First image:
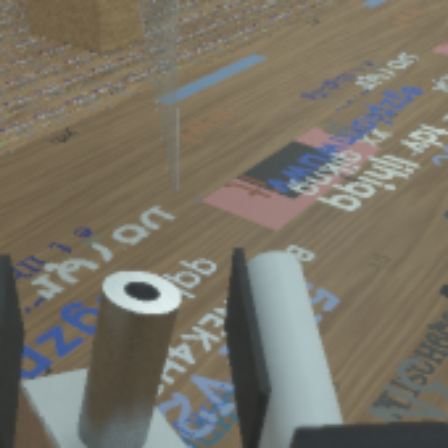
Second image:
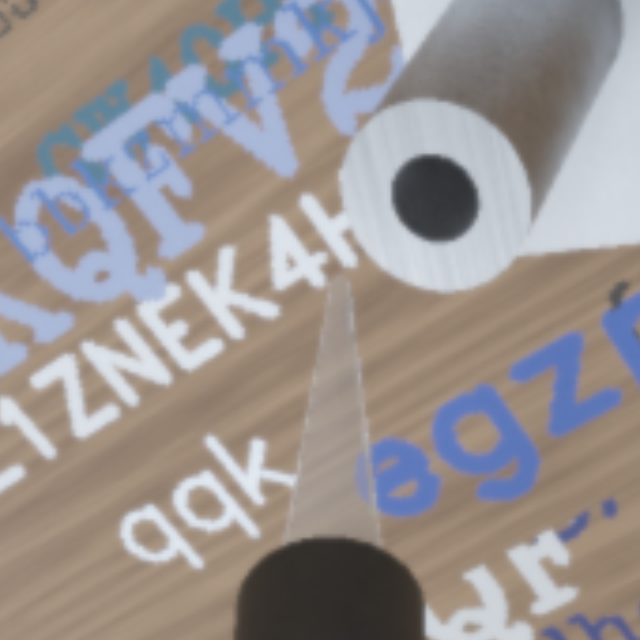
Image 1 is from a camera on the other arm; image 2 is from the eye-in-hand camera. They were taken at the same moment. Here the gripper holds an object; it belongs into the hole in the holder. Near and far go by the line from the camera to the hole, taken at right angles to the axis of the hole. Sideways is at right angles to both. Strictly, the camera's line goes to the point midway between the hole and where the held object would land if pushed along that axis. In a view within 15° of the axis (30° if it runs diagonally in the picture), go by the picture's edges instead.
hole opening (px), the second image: (434, 199)

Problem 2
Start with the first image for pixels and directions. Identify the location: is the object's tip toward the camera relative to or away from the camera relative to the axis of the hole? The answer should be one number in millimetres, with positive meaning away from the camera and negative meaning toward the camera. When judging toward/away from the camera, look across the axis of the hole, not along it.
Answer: -7.7

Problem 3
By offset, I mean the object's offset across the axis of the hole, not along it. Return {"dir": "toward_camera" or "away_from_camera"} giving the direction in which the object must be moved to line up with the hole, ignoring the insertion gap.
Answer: {"dir": "away_from_camera"}
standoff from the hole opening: 37.7 mm
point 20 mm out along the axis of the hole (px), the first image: (154, 233)
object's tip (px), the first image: (175, 189)
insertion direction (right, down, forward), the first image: [-0.19, 0.85, 0.49]
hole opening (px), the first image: (142, 291)
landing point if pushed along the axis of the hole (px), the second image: (436, 131)
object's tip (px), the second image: (339, 282)
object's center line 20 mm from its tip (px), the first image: (168, 118)

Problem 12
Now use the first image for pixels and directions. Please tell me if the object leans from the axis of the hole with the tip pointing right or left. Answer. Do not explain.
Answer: right
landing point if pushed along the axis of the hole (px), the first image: (149, 306)

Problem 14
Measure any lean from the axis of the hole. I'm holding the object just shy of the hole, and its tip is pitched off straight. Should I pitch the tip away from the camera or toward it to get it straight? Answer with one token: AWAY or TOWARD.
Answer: TOWARD

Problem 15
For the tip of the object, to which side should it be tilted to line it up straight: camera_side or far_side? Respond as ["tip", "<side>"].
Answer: ["tip", "camera_side"]
